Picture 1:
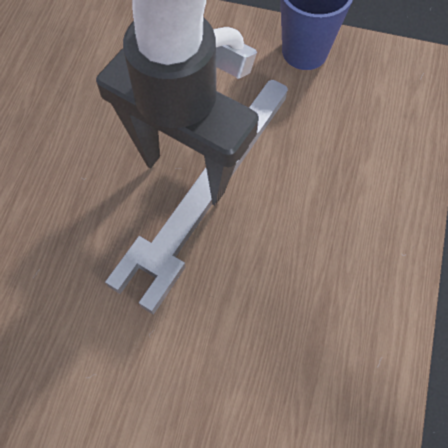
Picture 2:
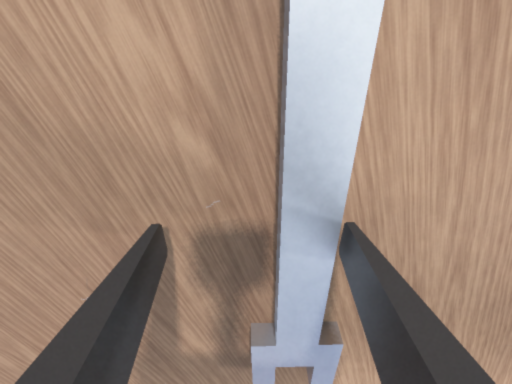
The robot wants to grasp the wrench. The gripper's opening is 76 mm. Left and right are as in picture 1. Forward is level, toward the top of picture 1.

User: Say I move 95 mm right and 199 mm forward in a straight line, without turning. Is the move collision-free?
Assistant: No
